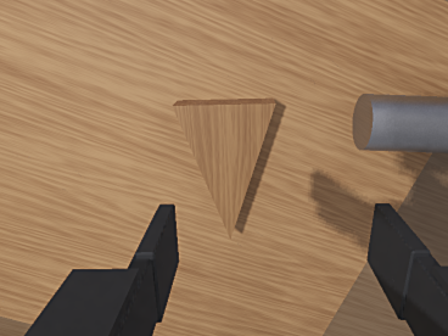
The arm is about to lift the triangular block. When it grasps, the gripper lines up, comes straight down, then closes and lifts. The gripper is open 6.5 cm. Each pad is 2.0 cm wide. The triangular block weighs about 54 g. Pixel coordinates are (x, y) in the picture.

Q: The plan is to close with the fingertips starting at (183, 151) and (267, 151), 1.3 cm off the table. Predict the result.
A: It's held firmly, and lifts cleanly.
